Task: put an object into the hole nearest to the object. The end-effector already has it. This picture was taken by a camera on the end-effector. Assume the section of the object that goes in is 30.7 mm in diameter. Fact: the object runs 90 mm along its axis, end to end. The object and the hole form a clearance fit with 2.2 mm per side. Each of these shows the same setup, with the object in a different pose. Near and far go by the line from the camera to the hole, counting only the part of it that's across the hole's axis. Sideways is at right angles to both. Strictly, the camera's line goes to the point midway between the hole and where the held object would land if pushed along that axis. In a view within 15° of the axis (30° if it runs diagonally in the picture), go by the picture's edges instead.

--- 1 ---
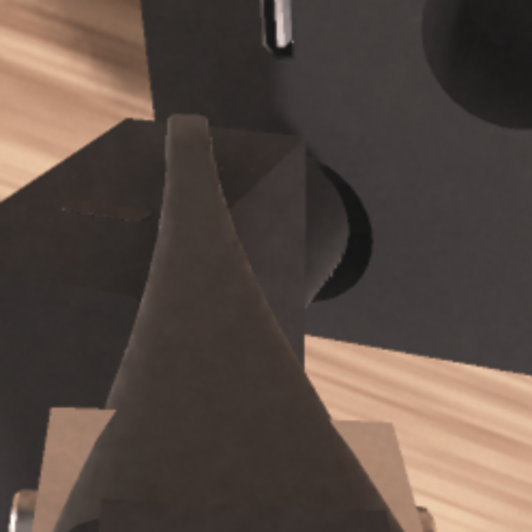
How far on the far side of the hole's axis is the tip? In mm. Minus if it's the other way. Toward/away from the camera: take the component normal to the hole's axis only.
-1.4
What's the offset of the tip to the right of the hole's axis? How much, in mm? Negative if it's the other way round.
-3.2

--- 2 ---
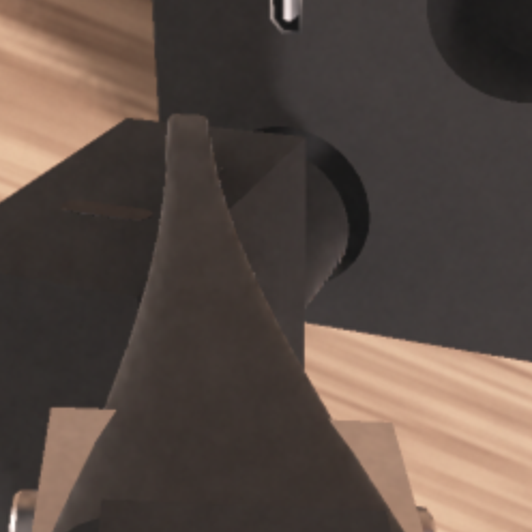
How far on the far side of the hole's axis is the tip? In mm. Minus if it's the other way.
0.0
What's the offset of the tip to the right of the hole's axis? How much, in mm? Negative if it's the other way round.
0.0

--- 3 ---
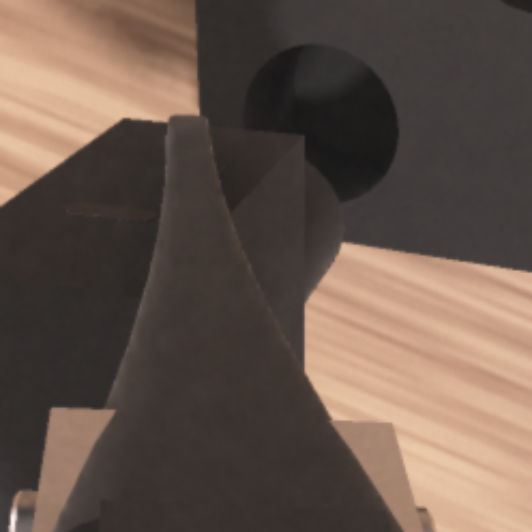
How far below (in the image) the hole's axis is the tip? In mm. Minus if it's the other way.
11.8
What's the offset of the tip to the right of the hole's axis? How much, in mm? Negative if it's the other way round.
-0.5

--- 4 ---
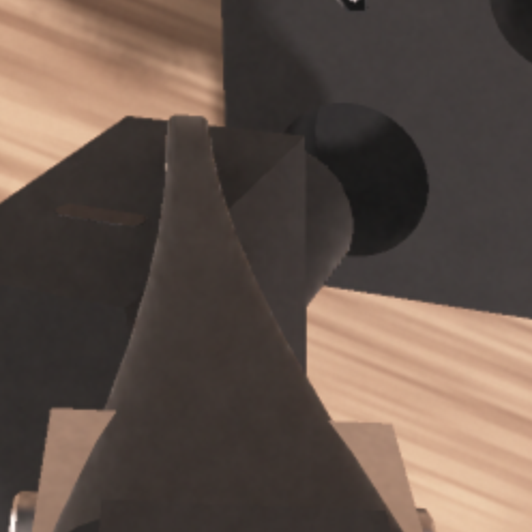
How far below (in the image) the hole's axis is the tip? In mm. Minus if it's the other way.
-1.0
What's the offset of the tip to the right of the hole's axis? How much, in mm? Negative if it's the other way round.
-6.4

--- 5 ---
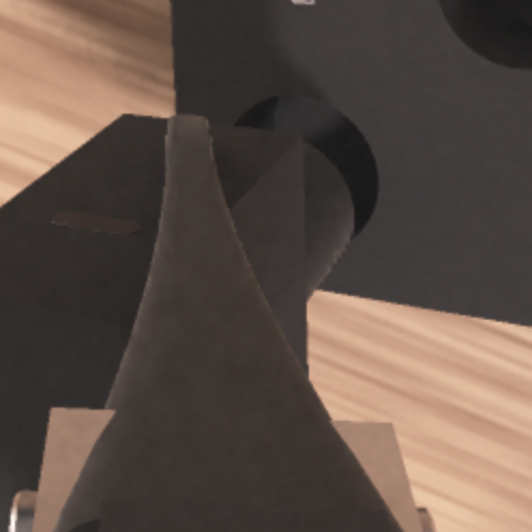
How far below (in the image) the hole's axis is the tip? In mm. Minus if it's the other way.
0.1
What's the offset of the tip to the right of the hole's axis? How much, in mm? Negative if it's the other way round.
2.5

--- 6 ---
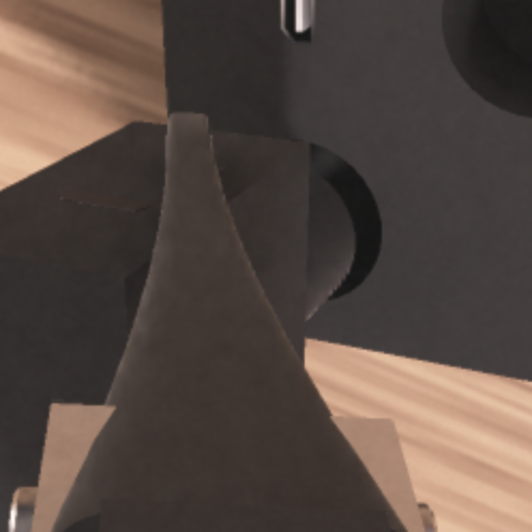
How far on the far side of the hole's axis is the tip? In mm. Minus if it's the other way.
2.9
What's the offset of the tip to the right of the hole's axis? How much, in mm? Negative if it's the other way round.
-0.6
